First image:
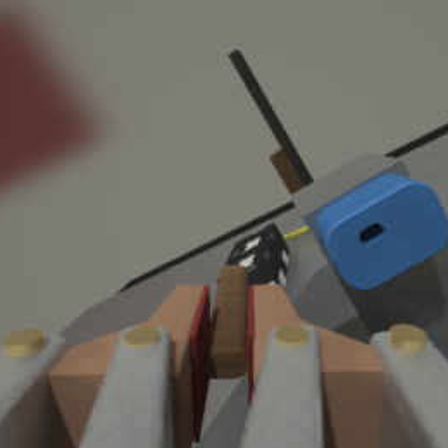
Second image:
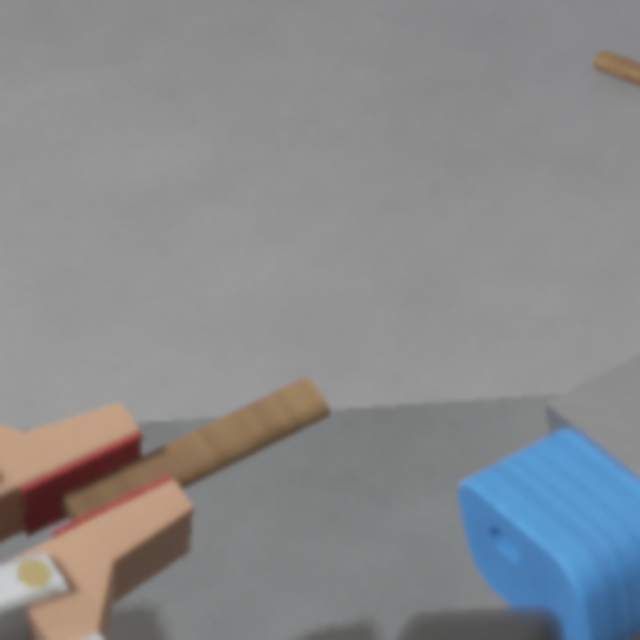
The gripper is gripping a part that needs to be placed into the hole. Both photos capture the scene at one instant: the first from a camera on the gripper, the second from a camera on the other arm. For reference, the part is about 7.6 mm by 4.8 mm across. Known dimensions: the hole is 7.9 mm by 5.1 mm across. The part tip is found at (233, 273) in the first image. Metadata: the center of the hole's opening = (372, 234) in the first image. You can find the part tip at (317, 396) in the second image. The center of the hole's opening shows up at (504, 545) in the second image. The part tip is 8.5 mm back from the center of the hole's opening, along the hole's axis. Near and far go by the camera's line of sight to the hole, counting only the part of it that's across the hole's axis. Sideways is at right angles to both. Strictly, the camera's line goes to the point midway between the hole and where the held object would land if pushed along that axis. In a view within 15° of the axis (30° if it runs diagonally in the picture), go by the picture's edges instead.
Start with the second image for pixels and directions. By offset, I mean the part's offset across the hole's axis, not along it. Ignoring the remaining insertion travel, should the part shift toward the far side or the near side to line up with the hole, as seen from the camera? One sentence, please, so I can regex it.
It should shift toward the near side.
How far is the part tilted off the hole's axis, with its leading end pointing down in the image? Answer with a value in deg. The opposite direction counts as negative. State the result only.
-1
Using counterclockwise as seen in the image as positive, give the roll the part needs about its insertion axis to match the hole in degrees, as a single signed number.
31
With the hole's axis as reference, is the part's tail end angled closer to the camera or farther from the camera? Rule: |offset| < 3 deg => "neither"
neither
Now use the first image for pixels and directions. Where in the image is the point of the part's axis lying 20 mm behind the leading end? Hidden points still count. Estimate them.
(231, 305)
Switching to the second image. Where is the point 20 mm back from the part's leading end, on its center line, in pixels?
(207, 450)
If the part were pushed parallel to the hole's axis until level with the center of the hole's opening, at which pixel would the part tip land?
(361, 375)
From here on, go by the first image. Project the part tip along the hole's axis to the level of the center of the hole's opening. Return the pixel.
(235, 263)
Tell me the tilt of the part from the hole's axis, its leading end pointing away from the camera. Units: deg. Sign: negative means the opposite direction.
0
